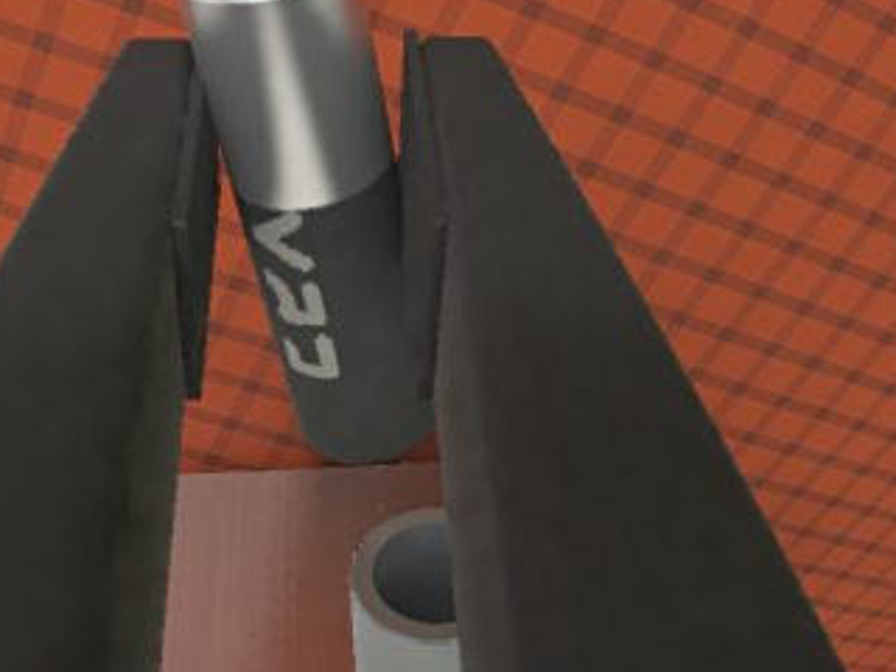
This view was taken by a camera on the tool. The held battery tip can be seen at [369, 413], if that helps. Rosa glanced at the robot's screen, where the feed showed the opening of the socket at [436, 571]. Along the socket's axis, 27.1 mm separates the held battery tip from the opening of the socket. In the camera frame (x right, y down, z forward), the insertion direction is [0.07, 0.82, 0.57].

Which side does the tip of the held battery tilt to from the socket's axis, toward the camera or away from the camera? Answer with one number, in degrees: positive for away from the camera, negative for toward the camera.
-0.5
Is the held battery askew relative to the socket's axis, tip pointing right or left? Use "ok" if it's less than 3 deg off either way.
right
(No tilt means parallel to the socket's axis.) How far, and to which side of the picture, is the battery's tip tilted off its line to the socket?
7.1° to the right
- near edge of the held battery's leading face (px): [368, 465]
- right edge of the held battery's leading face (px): [439, 404]
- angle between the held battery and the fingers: 91.2 deg
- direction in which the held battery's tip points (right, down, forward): [0.20, 0.81, 0.55]
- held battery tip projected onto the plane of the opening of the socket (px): [377, 573]
